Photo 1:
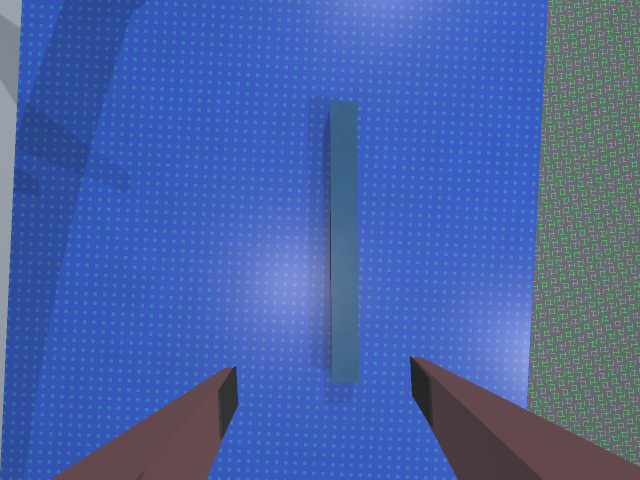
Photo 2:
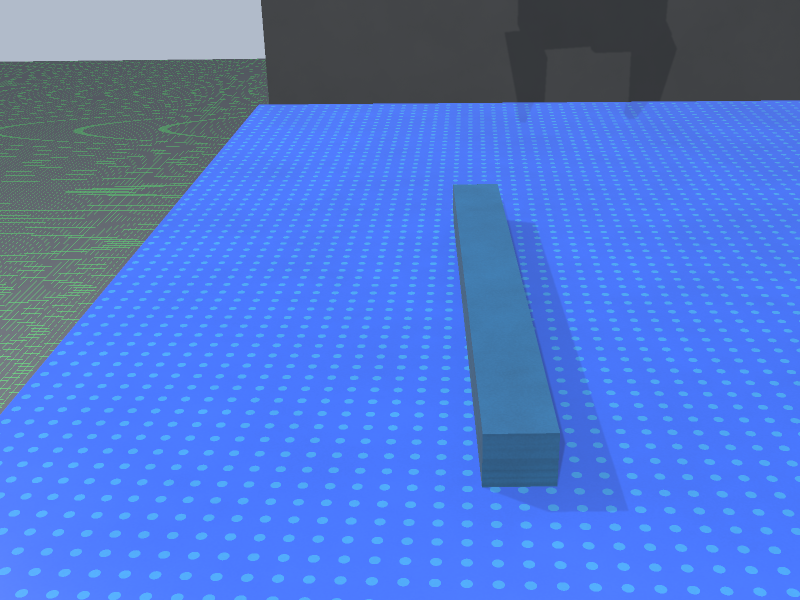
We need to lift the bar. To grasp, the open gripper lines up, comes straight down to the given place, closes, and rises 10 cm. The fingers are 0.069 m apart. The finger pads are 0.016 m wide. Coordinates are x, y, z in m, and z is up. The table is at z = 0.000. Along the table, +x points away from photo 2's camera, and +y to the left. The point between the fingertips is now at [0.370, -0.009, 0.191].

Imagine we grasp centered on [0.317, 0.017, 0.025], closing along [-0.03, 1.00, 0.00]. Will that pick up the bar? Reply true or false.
false
